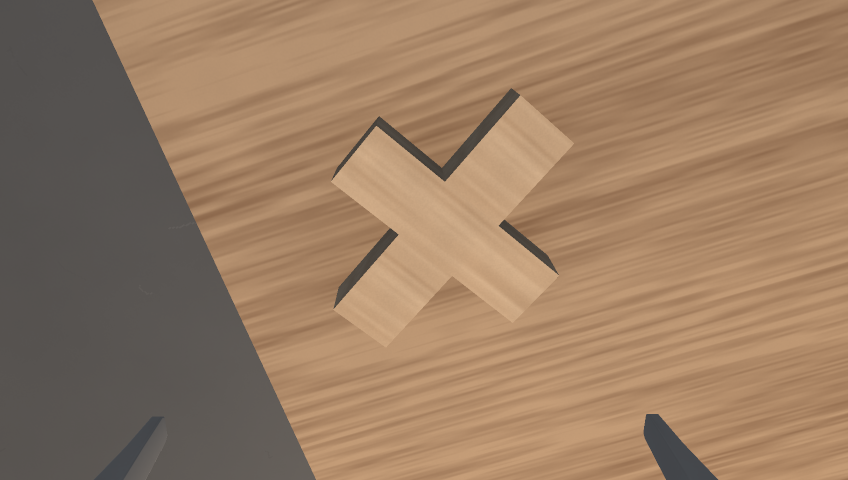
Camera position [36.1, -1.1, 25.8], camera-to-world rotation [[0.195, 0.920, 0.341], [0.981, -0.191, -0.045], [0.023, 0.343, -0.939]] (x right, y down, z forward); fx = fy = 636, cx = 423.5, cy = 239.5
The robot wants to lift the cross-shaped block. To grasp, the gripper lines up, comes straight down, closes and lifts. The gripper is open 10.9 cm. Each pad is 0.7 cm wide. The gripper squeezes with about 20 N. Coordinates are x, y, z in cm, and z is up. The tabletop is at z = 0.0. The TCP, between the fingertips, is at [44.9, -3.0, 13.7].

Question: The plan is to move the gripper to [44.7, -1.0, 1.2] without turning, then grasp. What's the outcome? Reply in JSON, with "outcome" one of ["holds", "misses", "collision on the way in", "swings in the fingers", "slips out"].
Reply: {"outcome": "holds"}

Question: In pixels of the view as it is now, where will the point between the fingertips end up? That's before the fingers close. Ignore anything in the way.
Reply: [453, 225]

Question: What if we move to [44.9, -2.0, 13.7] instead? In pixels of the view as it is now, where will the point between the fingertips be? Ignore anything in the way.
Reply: [450, 417]

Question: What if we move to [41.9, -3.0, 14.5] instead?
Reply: [376, 328]

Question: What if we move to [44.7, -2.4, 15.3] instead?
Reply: [433, 460]

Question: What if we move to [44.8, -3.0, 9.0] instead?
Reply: [407, 325]

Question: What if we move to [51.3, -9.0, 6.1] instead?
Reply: [284, 469]

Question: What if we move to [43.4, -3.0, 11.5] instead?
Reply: [395, 323]

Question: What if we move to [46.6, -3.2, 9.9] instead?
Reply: [410, 395]

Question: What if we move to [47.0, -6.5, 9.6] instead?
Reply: [308, 420]
